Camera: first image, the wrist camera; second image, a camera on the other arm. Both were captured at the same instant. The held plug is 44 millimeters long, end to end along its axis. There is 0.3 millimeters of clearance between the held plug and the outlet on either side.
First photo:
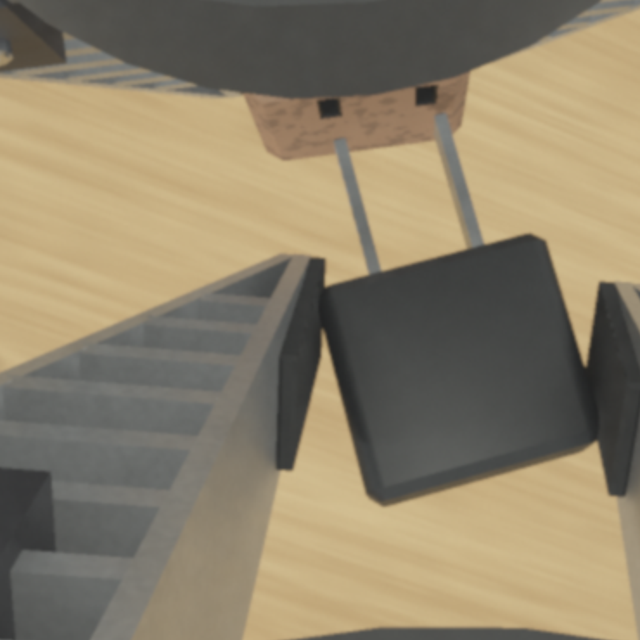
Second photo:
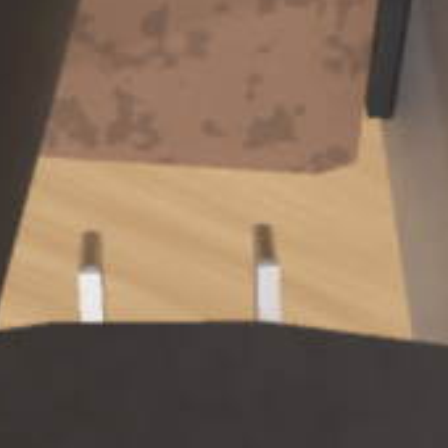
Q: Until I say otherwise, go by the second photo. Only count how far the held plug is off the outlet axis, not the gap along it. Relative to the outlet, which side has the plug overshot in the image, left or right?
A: Right
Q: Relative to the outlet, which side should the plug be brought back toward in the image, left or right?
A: Left
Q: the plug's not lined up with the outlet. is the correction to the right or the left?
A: to the left
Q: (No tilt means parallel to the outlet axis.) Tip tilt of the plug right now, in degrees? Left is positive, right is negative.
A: +7°
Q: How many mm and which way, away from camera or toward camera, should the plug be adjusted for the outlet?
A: 5.8 mm away from the camera.
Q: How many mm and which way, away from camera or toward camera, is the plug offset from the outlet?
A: 5.8 mm toward the camera.
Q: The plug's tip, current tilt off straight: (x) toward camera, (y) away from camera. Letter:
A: y
